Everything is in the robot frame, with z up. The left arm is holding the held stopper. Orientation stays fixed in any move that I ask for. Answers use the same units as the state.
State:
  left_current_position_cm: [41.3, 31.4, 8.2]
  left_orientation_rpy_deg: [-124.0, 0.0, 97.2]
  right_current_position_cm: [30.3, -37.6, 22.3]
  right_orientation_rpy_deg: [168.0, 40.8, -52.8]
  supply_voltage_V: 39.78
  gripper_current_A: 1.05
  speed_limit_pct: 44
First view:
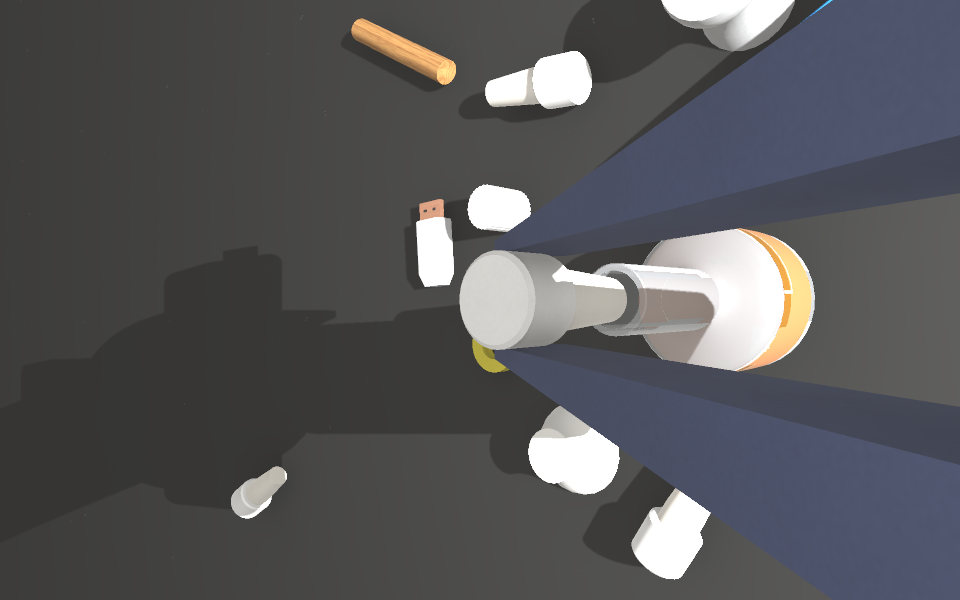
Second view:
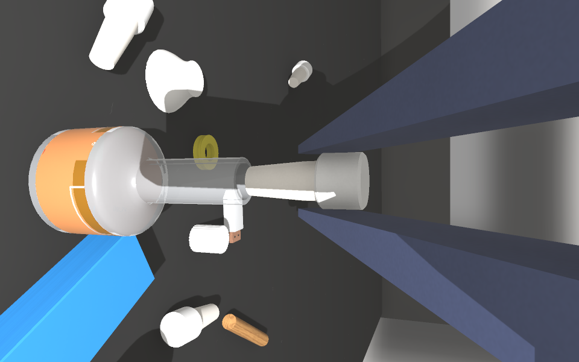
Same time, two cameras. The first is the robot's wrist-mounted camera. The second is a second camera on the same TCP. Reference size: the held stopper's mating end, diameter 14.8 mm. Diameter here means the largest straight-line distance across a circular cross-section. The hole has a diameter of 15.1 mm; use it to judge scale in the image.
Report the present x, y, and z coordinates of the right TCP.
[30.3, -37.6, 22.3]

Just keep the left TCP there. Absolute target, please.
[41.3, 31.4, 8.2]
